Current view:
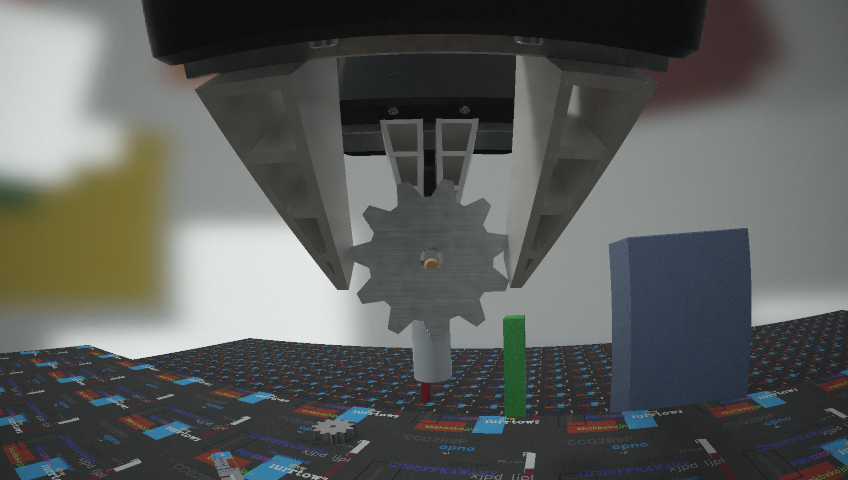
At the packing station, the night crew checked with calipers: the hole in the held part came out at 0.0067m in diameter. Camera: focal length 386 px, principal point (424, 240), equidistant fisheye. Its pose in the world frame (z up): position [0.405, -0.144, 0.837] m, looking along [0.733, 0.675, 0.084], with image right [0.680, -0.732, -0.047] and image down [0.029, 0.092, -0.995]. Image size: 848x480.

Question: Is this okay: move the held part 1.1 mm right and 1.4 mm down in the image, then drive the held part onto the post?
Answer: No. Tilt the held part's back end 5° left, pivoting on its leading end. Then make that move, and slide it straight on.

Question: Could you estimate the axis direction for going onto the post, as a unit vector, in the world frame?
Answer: [0.74, 0.67, -0.01]

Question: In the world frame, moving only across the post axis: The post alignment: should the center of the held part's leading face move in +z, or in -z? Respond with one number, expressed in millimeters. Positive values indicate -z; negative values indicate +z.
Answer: +1.5

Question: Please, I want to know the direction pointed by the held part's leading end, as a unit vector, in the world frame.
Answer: [0.68, 0.73, -0.01]

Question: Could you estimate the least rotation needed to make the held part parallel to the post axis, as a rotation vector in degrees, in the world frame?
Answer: [0, 0, -5]

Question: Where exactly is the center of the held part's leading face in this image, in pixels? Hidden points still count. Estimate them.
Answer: (428, 260)

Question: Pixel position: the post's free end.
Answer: (431, 266)

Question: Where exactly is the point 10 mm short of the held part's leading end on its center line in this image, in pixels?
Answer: (431, 259)

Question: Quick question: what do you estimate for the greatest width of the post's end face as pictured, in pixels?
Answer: 11 px

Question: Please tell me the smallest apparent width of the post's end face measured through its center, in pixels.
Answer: 11 px

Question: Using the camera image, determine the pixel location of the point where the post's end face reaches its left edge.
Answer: (426, 266)

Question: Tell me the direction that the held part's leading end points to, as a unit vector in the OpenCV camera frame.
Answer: [-0.07, 0.09, 0.99]

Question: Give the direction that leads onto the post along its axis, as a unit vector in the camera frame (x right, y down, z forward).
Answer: [0.01, 0.09, 1.00]

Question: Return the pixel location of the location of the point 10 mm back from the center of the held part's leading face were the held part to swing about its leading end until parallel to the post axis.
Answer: (428, 259)

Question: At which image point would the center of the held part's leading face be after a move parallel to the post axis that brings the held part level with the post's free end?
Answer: (428, 262)
